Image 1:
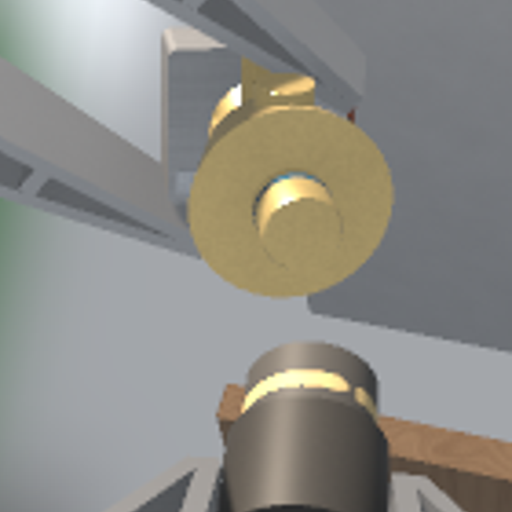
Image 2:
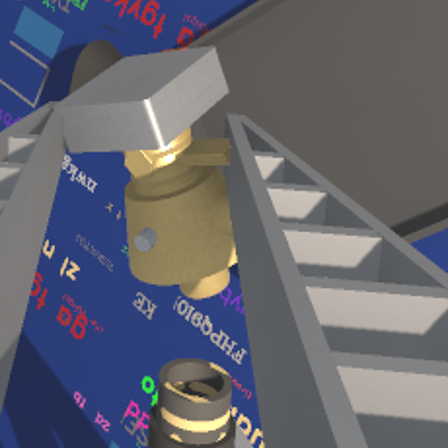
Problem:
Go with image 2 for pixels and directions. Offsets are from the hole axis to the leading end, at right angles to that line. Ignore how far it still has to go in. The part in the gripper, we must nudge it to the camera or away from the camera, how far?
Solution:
Away from the camera, 3.4 mm.

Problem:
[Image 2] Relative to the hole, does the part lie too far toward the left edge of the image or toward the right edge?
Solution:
It lies too far toward the right edge.

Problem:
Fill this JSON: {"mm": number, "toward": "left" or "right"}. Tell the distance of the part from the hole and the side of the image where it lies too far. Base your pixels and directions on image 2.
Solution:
{"mm": 0.7, "toward": "right"}

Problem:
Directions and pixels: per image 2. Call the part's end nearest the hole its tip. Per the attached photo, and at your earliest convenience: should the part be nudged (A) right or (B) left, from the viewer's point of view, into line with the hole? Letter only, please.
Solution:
B

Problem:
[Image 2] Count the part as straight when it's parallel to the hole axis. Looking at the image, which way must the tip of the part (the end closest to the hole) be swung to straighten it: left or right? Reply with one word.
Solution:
left
